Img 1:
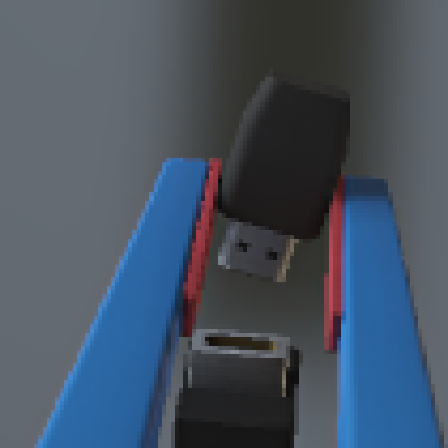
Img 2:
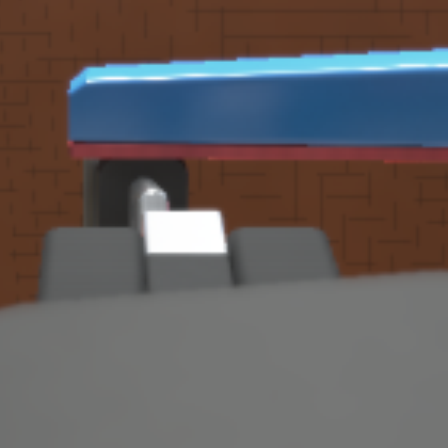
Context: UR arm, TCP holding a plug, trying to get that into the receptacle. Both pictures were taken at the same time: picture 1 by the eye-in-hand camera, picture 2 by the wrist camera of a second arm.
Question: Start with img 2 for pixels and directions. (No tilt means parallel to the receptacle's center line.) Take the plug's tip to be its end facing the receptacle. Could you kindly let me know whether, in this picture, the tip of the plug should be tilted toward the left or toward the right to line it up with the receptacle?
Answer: The tip should be tilted toward the left.
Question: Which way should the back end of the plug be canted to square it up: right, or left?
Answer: It should be canted right.
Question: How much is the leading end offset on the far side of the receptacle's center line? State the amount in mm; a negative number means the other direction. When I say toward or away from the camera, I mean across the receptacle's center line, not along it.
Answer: 0.0
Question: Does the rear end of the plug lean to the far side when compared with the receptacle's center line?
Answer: Yes
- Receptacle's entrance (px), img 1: (240, 343)
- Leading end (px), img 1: (249, 272)
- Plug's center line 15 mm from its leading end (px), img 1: (286, 158)
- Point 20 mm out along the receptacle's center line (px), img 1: (255, 195)
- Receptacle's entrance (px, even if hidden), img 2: (181, 282)
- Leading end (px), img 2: (154, 239)
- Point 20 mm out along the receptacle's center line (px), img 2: (171, 190)
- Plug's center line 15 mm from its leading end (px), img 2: (131, 208)
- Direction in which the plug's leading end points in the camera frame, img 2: [0.12, 0.10, -0.99]
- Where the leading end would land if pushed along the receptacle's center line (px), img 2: (157, 285)
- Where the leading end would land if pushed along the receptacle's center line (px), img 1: (243, 336)
